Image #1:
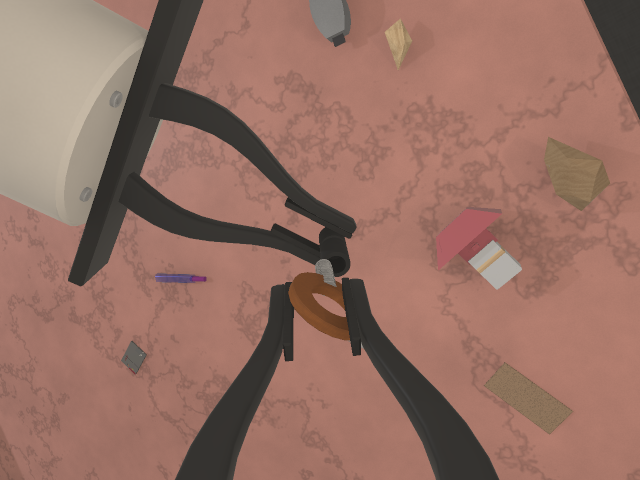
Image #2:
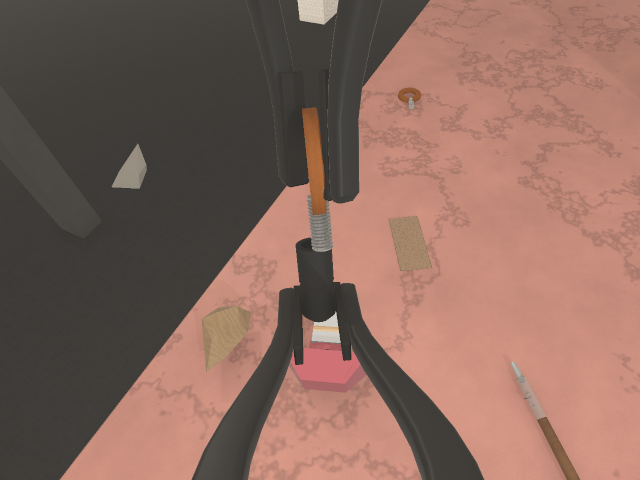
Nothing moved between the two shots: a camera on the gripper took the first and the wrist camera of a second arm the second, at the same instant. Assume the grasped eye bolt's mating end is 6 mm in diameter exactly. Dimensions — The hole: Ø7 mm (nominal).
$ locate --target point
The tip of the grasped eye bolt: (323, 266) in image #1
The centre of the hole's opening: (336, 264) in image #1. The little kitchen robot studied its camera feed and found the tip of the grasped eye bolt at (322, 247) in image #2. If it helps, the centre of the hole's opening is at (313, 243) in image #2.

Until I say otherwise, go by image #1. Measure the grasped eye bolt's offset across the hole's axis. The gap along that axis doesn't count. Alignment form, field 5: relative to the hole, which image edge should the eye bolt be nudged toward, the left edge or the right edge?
Right edge

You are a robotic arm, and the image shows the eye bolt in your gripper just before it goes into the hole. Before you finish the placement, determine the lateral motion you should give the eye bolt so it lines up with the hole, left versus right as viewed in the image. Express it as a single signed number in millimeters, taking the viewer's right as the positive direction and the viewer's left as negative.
+4 mm

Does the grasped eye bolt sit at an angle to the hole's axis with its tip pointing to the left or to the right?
Left

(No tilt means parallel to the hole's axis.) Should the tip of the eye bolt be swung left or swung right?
It should be swung right.
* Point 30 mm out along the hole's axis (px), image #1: (344, 316)
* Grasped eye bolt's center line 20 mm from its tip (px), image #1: (329, 298)
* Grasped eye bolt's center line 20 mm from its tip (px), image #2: (315, 176)
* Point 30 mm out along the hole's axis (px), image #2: (304, 136)
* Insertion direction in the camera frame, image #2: [0.07, 0.92, 0.38]
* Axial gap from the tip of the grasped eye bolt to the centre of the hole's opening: 0 mm
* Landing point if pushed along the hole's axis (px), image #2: (322, 248)
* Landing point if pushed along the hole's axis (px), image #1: (323, 265)

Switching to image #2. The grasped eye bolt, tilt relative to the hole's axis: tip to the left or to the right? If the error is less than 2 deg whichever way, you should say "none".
none
